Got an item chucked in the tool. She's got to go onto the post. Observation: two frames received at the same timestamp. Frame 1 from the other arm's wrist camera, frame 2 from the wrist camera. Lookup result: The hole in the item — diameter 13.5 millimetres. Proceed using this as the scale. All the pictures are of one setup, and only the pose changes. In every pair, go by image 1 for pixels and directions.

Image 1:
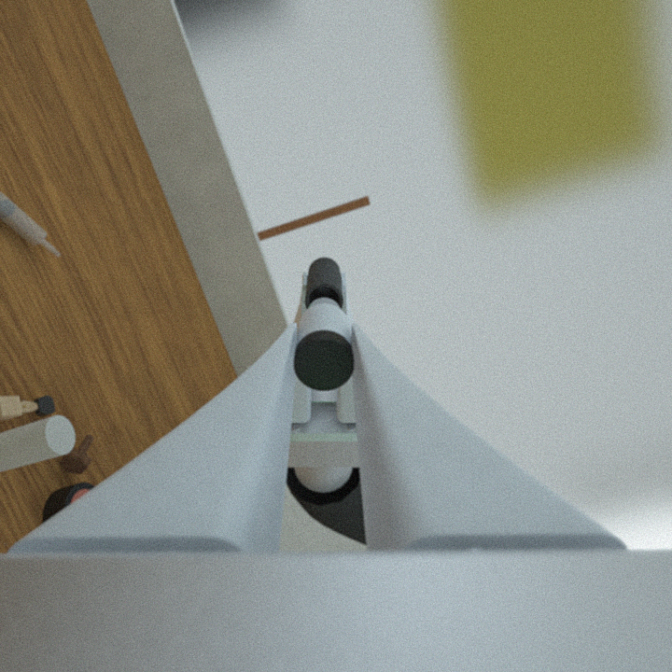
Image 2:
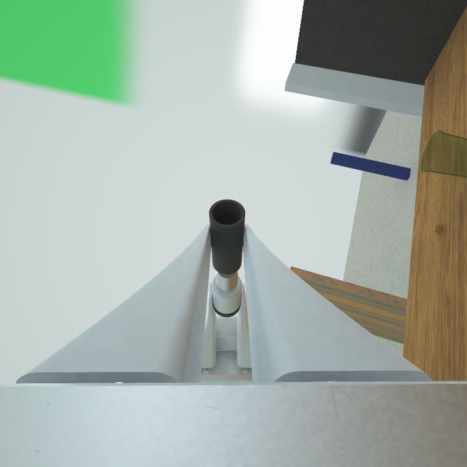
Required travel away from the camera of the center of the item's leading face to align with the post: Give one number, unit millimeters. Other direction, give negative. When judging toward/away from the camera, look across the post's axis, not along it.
0
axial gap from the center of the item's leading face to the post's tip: 9 mm

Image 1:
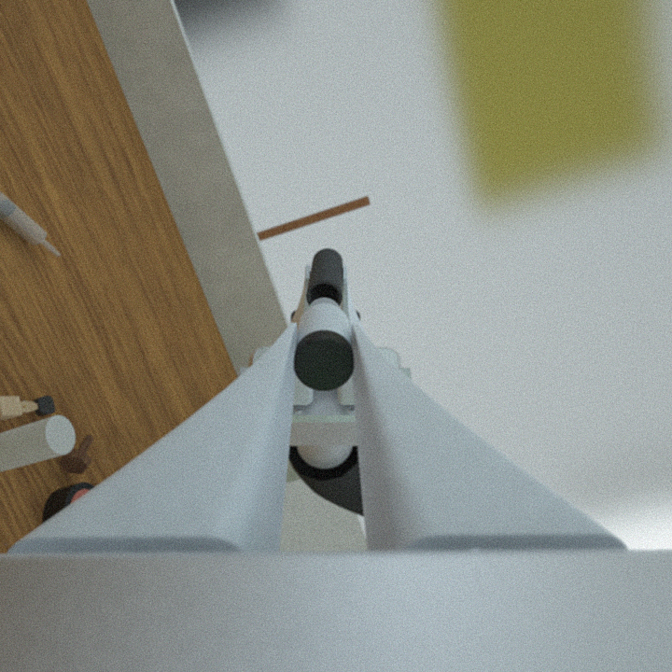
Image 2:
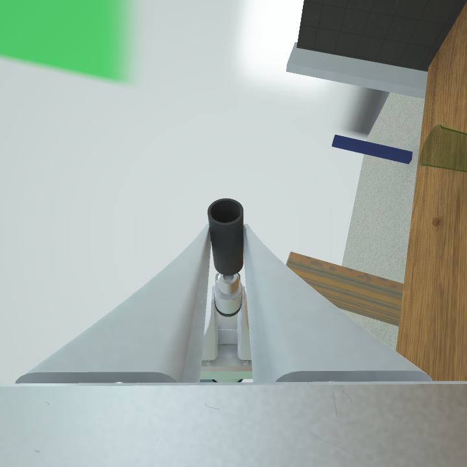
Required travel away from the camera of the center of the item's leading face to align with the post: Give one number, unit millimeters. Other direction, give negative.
-2
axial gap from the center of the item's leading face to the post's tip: 21 mm

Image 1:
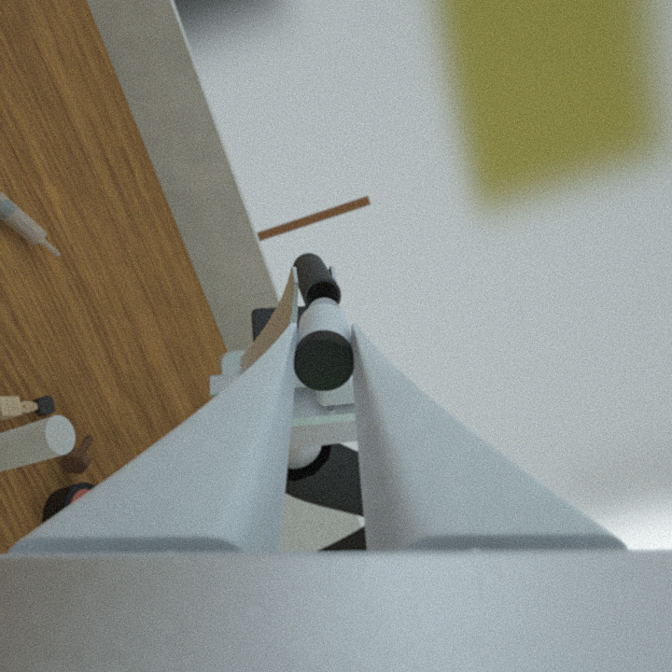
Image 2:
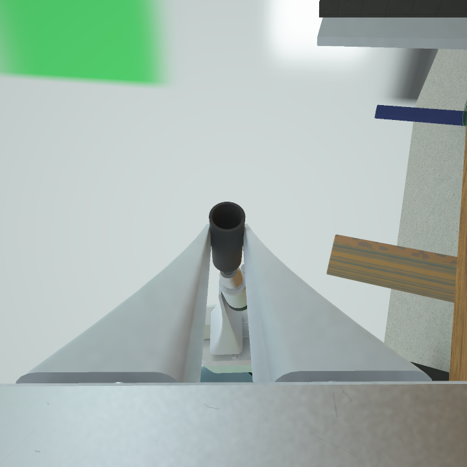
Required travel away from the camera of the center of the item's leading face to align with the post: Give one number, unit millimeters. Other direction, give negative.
2
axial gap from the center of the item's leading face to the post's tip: 10 mm

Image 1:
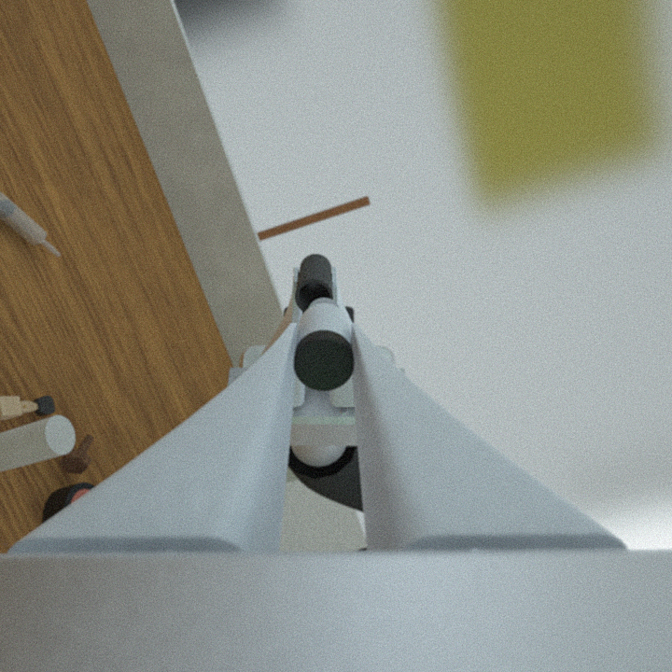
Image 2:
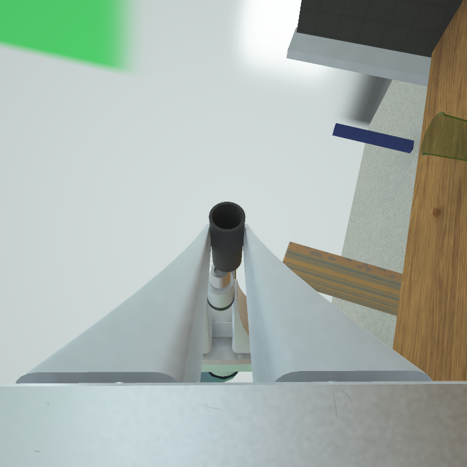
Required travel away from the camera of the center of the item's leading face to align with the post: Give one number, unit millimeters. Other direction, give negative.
1
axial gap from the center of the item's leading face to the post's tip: 12 mm

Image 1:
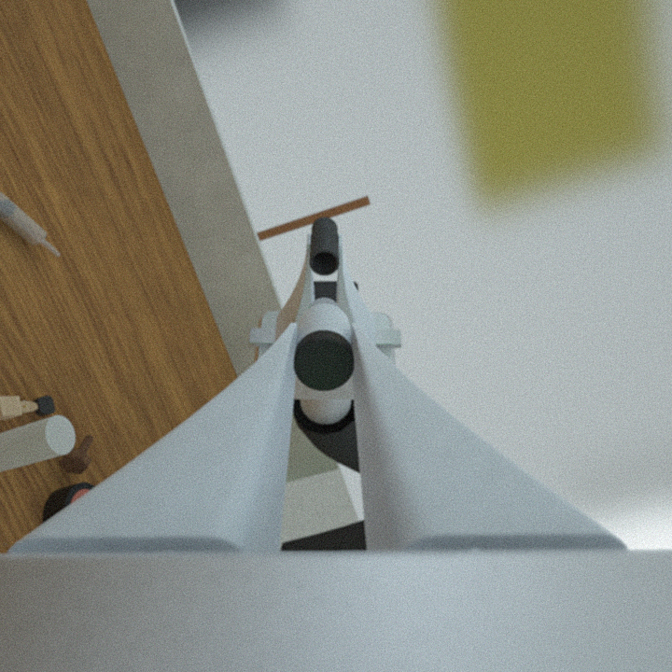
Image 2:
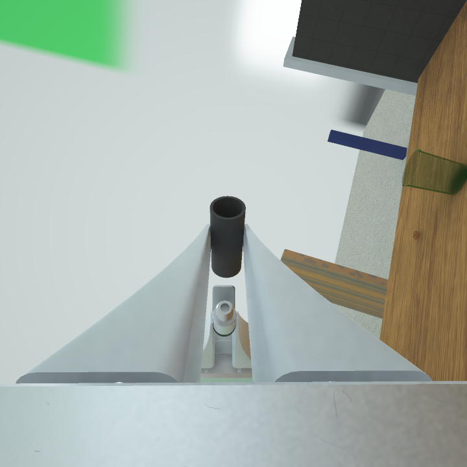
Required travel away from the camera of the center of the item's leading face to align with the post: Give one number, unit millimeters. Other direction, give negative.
0
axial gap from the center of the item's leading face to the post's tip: 69 mm
